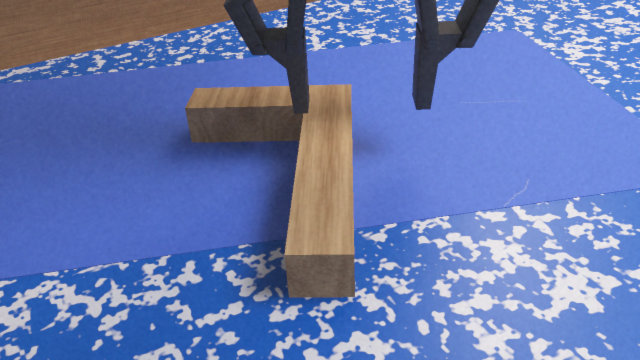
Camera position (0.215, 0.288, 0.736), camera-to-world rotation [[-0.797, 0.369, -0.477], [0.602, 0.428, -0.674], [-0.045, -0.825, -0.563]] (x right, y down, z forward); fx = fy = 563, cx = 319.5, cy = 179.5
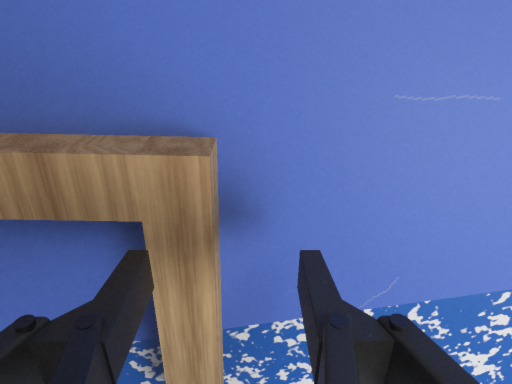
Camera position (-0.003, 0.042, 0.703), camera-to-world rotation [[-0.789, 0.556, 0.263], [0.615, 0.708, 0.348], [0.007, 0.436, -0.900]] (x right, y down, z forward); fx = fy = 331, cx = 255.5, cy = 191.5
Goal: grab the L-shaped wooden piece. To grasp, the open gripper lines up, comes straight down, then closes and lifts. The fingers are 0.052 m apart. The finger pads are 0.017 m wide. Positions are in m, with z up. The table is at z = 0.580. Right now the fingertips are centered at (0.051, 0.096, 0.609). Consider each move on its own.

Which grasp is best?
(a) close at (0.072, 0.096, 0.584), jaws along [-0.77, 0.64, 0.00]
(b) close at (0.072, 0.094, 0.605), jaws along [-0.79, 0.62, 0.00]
(a)

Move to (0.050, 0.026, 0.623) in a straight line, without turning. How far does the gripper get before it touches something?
All the way

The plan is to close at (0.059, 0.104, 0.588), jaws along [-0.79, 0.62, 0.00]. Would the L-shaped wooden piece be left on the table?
Yes

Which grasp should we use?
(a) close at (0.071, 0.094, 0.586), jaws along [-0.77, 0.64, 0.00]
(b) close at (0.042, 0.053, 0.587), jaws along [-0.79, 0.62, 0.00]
(a)

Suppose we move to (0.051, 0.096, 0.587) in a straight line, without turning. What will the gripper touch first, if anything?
The L-shaped wooden piece

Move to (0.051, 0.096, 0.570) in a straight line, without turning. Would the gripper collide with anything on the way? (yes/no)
yes

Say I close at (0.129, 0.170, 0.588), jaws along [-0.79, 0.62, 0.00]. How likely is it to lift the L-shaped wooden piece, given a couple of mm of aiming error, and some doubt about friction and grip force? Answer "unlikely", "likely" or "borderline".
likely

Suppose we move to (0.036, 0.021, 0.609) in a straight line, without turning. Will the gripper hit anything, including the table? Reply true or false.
false

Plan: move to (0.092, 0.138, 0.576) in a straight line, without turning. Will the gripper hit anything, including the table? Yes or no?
Yes
